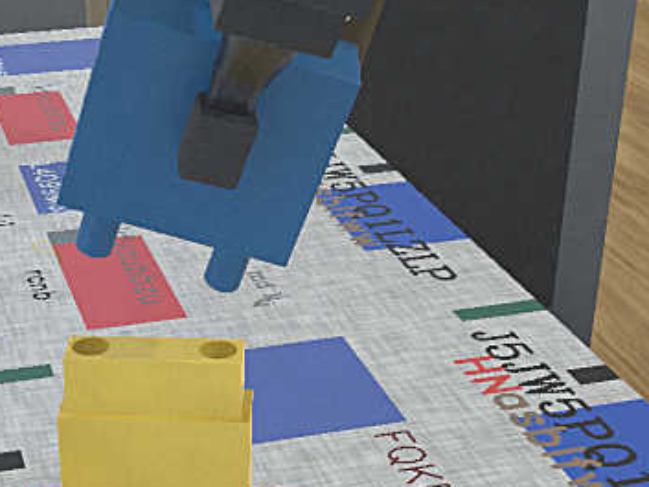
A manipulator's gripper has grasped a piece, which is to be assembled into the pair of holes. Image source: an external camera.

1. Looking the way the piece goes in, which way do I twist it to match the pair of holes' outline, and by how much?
Clockwise, 3°
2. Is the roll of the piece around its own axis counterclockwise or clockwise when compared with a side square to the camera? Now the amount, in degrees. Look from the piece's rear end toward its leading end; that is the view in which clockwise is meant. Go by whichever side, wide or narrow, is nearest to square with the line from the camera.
Counterclockwise, 7 degrees
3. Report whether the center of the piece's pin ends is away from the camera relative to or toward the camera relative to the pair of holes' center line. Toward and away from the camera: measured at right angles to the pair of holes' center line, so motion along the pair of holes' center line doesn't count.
Toward
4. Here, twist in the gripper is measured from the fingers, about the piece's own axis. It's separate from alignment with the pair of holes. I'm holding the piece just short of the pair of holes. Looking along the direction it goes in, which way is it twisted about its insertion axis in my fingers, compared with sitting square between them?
Clockwise
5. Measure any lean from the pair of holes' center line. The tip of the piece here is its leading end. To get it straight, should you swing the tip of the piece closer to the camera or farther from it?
closer
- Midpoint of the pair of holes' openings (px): (154, 348)
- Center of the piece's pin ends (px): (157, 265)
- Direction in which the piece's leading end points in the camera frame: [-0.29, 0.74, 0.60]
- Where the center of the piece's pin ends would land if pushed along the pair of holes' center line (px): (159, 351)
